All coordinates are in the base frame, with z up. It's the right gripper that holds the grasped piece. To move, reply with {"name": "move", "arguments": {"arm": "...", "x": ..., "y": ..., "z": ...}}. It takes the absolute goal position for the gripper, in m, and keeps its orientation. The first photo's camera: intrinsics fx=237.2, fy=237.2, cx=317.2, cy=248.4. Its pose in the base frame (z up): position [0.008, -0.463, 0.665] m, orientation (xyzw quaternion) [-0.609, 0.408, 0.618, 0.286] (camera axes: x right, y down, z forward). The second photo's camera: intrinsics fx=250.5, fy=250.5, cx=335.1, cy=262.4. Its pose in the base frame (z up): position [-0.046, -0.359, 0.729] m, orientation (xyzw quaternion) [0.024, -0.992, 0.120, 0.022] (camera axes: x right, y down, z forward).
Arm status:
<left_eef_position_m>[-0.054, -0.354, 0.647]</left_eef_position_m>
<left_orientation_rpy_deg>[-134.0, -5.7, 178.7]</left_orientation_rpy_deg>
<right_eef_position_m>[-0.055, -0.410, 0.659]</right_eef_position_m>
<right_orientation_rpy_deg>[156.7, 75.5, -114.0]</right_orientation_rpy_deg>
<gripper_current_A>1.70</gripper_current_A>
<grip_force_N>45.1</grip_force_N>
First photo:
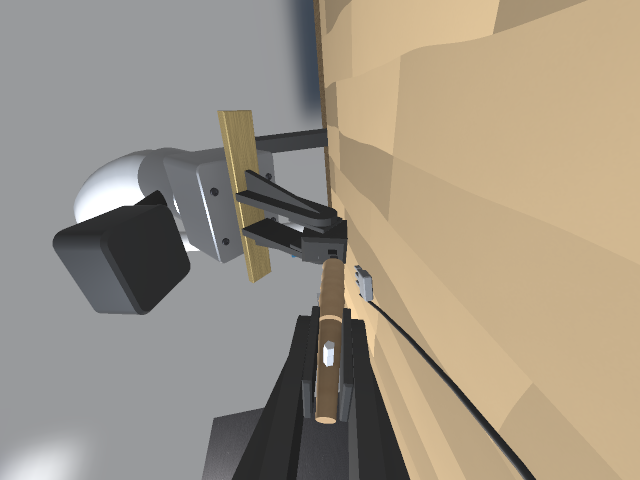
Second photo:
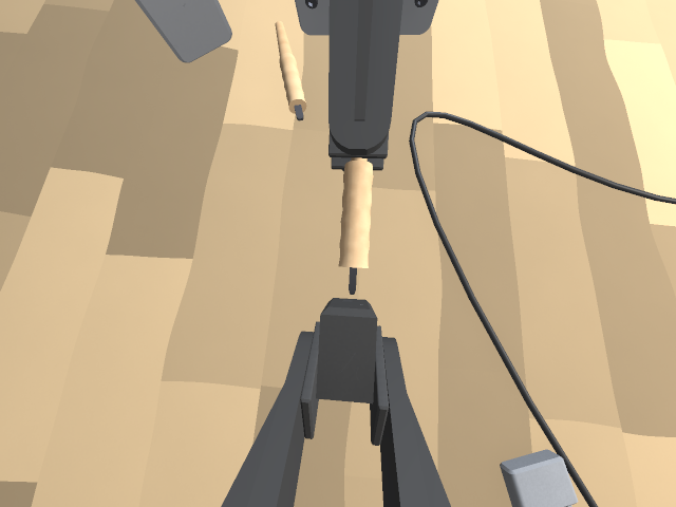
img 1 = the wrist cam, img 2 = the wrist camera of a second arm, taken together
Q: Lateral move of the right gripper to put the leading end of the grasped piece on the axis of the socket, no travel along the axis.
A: {"name": "move", "arguments": {"arm": "right", "x": -0.054, "y": -0.410, "z": 0.660}}
